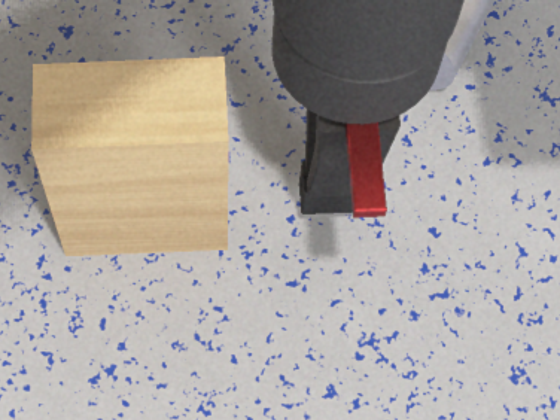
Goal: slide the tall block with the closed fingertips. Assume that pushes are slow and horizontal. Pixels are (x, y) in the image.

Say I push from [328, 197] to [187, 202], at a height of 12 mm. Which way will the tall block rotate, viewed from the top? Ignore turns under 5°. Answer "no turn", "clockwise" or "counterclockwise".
no turn
